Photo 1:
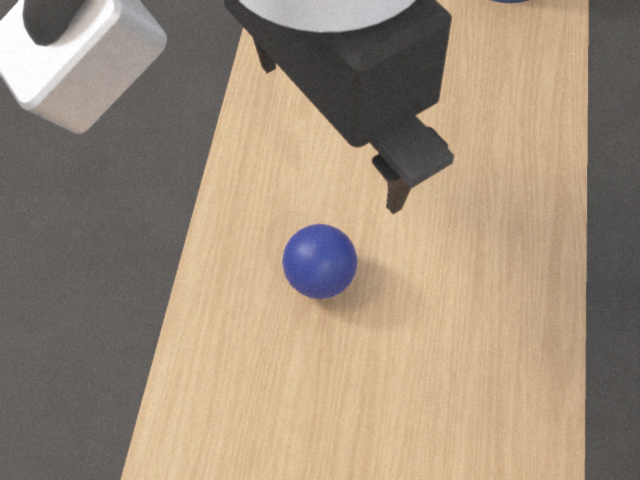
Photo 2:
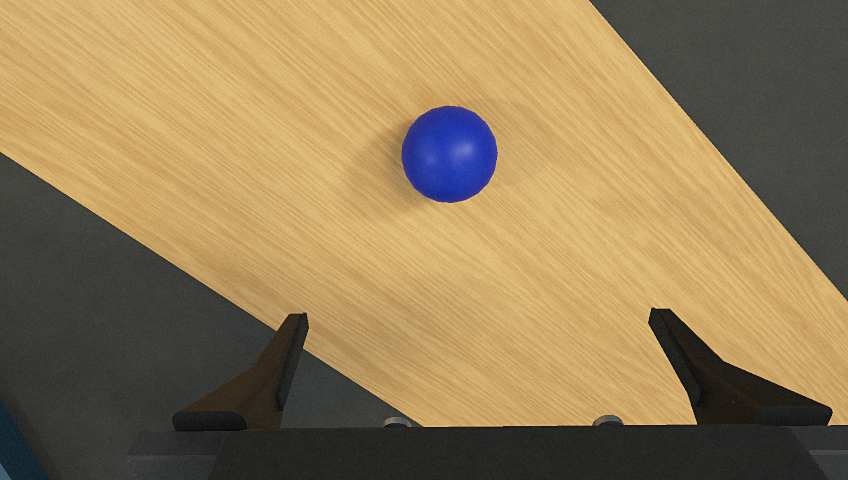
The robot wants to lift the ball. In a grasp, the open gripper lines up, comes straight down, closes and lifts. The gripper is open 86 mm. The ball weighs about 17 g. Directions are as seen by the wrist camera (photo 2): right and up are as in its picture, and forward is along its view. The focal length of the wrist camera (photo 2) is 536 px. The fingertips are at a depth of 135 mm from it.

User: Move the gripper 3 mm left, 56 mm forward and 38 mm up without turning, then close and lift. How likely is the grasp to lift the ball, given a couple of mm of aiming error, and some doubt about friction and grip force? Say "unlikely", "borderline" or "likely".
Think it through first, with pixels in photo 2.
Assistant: Open fingertips: (334, 190) and (575, 185)
Their height above the table: 43 mm
Way in: clear.
Between the pads: nothing. They close 6 mm short of it.
Answer: unlikely
